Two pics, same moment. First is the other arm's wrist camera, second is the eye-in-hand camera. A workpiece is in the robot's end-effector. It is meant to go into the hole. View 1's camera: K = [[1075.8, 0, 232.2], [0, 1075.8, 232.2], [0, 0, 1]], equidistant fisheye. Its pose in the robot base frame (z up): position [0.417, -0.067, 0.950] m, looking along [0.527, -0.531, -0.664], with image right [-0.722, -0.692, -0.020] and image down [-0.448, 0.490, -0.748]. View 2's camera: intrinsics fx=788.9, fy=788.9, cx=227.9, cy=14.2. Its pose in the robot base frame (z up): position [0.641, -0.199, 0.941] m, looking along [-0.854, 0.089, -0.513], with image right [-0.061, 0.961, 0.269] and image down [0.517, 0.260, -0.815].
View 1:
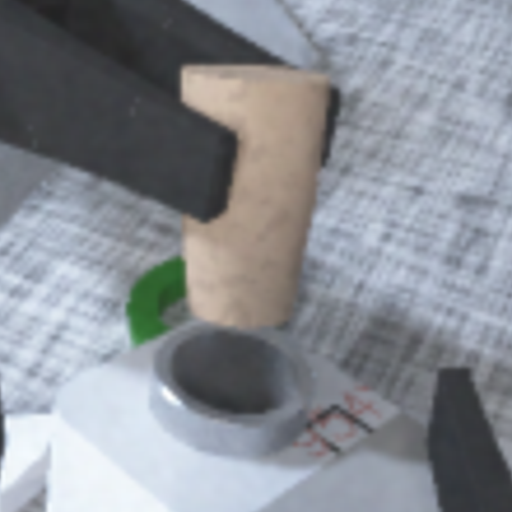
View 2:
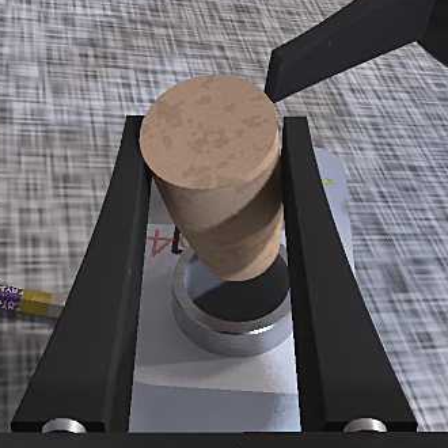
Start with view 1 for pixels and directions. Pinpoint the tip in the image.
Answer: [240, 309]
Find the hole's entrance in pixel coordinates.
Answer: [235, 371]
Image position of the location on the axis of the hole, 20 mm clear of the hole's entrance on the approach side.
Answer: [252, 285]
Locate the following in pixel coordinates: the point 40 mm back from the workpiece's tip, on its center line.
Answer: [254, 94]
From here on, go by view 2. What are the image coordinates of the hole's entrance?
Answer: [237, 276]
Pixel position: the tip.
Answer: [238, 241]
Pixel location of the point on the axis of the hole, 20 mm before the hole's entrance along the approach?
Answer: [238, 216]
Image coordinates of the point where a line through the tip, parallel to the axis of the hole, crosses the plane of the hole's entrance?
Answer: [237, 281]
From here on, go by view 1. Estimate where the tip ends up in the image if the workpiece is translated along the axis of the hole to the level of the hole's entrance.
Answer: [229, 367]
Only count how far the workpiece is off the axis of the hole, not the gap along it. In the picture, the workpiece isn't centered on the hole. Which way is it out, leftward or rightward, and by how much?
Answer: Leftward, 1.3 mm
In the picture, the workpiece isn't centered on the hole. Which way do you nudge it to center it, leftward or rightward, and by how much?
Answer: Rightward, 1.3 mm
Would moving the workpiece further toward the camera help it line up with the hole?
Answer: Yes
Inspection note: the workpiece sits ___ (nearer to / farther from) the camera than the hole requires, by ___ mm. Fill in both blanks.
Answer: Farther from, 0.8 mm
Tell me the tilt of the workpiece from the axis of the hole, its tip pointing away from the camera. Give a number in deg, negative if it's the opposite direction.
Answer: -15
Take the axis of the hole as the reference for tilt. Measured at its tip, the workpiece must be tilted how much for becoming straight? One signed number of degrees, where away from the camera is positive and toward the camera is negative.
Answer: +15°
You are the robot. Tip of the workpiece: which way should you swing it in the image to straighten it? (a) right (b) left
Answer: b
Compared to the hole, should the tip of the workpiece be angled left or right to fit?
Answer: Left.
